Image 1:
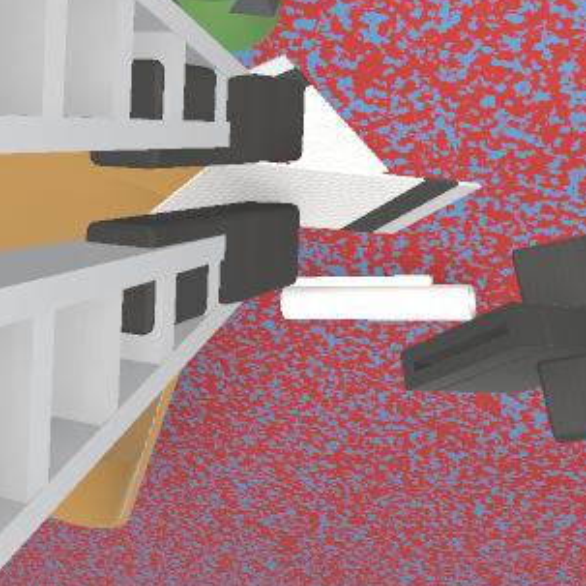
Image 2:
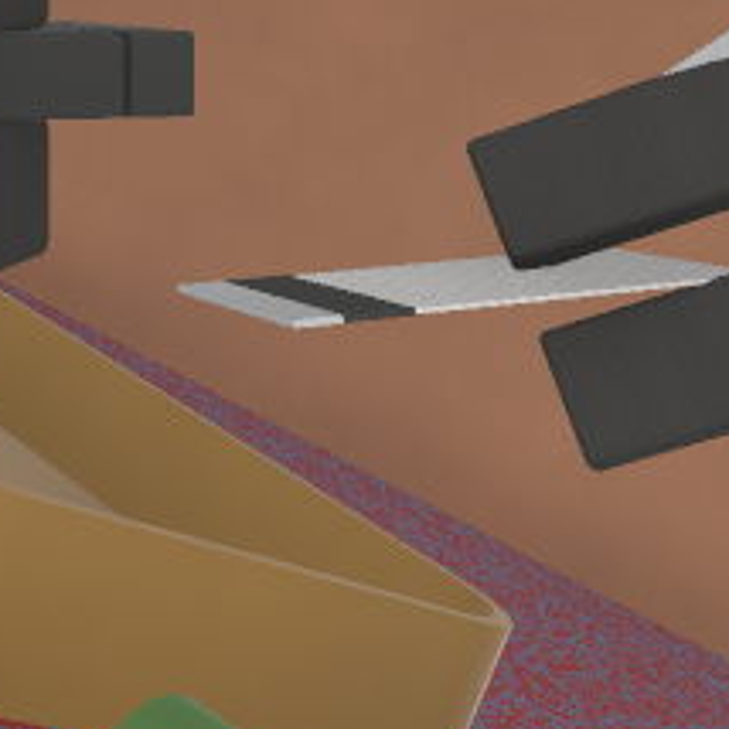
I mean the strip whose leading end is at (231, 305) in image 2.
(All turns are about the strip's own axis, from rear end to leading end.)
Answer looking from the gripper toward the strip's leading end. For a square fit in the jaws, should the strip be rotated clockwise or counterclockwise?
Clockwise
